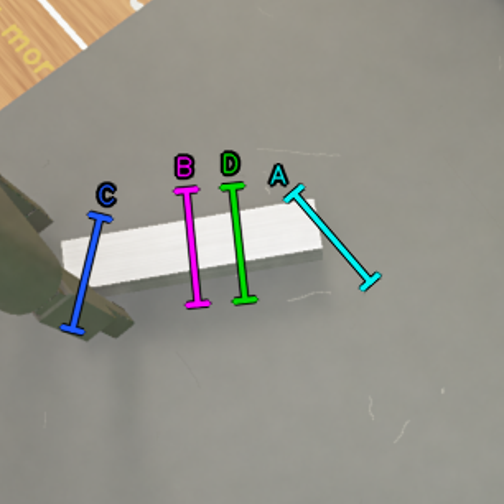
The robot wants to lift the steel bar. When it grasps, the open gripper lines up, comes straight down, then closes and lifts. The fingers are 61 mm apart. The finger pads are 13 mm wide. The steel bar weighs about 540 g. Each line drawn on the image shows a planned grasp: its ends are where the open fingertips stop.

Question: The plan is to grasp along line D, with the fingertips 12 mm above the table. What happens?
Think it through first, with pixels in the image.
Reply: Open fingertips: [232, 186] and [245, 300]
Way in: clear.
The fingers overlap it by 9 mm from their tips.
Width at the pads: 25 mm
Once gripped, the pads press on it head-on.
Weight: about 540 g
Center of mass: [196, 250], 22 mm horizontally from the middle of where it's gripped
The pads can hold that.
Answer: It's held firmly, and lifts cleanly.
